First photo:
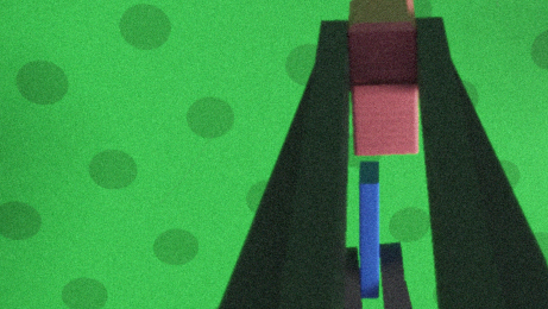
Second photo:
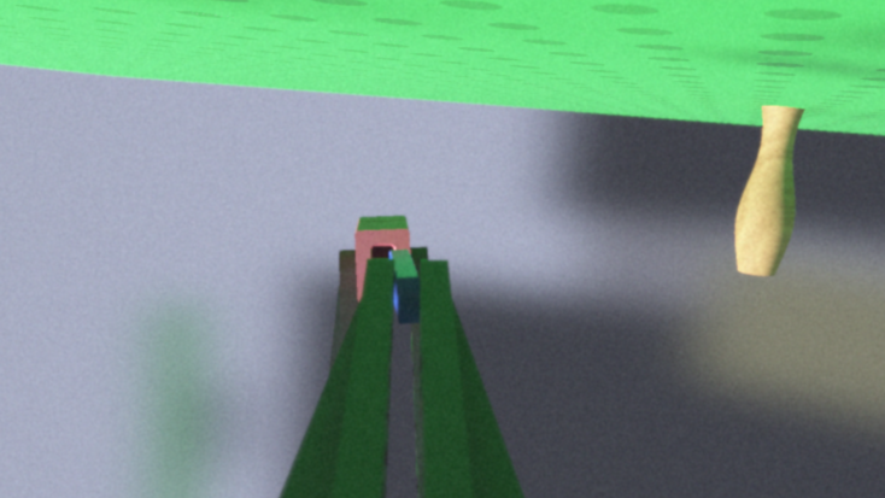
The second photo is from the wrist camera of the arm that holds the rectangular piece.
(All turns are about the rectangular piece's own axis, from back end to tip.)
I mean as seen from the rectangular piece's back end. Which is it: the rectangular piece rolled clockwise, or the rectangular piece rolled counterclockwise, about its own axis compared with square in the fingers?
counterclockwise

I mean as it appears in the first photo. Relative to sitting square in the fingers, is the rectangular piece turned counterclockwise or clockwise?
clockwise

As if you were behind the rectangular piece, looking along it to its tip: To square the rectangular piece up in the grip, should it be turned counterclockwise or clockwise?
clockwise
